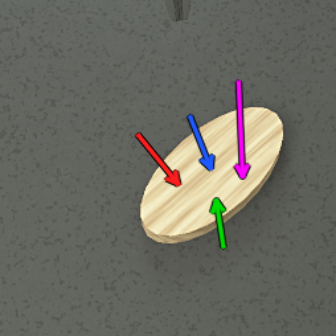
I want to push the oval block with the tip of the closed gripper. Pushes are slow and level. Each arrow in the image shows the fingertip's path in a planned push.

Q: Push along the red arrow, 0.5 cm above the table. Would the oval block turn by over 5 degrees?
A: Yes.
